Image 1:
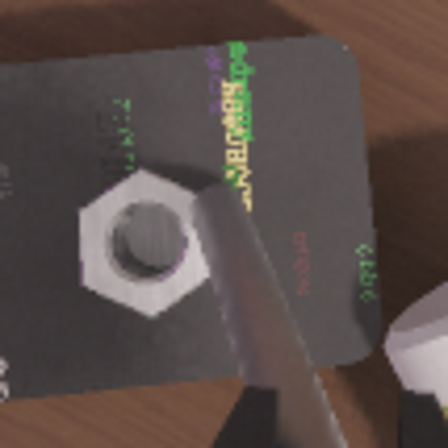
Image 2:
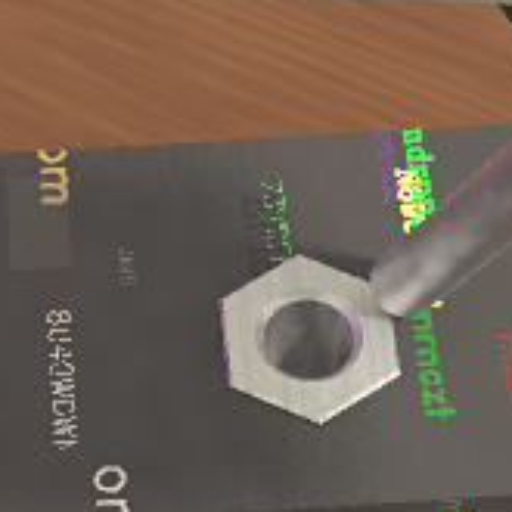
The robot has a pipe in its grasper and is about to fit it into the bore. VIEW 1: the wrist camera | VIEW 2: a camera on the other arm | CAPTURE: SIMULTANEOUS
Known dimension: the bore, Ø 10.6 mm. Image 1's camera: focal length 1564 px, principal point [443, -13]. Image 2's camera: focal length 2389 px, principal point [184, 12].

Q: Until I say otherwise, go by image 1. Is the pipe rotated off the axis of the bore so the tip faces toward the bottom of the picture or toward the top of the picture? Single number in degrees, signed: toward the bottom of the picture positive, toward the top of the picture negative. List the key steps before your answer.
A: Tip at [217, 210]
50 mm back along its center line: [273, 360]
If it were straight, that would be at [180, 238]
The difference has a component of 125.6 px toward the bottom of the picture
At about 8.59 px/mm, that's 125.6 / 8.59 = 14.6 mm
Its rear end leans asin(14.6 / 50) = 17° that way, so its tip points toward the top of the picture
Final answer: -17
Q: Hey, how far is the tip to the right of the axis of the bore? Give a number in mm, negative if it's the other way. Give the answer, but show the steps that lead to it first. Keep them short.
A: Tip at [217, 210], bore at [145, 242]
Gap along the axis ≈ 3.4 mm
Pushed straight in, it lands at [219, 208]
Its miss has a component of 73.3 px to the right
Scale that way ≈ 6.74 px/mm
Offset = 73.3 / 6.74 = 10.9 mm
Final answer: 10.9
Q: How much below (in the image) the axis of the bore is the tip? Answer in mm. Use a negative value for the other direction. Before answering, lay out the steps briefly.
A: Tip at [217, 210], bore at [145, 242]
Gap along the axis ≈ 3.4 mm
Pushed straight in, it lands at [219, 208]
Its miss has a component of 33.9 px toward the top of the picture
Scale that way ≈ 6.68 px/mm
Offset = 33.9 / 6.68 = 5.1 mm
Final answer: -5.1
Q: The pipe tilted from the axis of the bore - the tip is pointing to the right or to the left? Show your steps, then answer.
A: Tip at [217, 210]
50 mm back along its center line: [273, 360]
If it were straight, that would be at [180, 238]
The difference has a component of 91.5 px to the right
At about 8.62 px/mm, that's 91.5 / 8.62 = 10.6 mm
Its rear end leans asin(10.6 / 50) = 12° that way, so its tip points to the left
Final answer: Left
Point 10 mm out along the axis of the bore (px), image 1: [136, 249]
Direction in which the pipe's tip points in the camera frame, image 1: [-0.27, -0.22, 0.94]
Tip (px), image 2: [404, 283]
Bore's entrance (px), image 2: [309, 334]
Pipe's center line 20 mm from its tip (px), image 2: [460, 236]
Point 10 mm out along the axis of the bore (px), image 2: [313, 287]
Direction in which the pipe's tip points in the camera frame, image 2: [-0.22, 0.35, 0.91]
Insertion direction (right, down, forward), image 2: [-0.01, 0.63, 0.78]
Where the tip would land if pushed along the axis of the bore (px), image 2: [401, 298]
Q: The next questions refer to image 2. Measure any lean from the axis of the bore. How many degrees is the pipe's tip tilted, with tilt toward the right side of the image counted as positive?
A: -14°
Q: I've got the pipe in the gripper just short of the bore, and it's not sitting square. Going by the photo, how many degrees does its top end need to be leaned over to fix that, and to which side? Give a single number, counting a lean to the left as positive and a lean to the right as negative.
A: 14°
